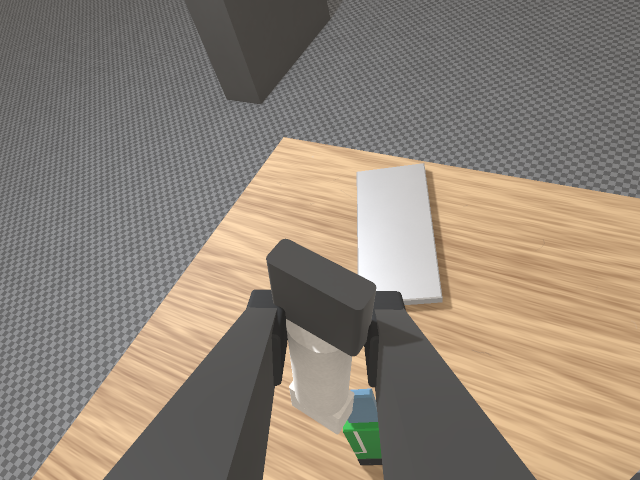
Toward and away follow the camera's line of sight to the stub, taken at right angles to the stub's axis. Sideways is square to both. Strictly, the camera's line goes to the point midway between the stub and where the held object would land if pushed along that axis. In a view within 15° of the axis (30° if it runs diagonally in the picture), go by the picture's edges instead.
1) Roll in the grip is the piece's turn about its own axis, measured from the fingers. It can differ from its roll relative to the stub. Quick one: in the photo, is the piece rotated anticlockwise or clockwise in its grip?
It's rotated clockwise in its grip.

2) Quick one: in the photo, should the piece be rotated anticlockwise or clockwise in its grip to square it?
It should be rotated anticlockwise in its grip.

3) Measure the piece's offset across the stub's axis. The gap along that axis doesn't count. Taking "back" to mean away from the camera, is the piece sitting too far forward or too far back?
too far forward

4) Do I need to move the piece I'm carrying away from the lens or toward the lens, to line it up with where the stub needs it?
I need to move it away from the lens.

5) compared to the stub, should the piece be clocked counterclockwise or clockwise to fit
counterclockwise

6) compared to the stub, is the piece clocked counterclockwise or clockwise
clockwise

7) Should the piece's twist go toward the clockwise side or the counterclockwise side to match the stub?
counterclockwise

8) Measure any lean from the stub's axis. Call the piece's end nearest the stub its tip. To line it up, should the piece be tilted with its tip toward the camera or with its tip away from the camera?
Tilt it 5° with its tip toward the camera.

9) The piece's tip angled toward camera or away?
away

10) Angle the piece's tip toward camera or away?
toward

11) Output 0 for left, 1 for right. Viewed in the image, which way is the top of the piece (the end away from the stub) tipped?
1

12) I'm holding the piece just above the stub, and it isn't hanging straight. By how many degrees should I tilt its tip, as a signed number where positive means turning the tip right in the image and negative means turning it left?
10°

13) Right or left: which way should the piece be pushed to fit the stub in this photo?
It should be pushed to the right.

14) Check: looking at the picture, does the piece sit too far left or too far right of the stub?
Too far left
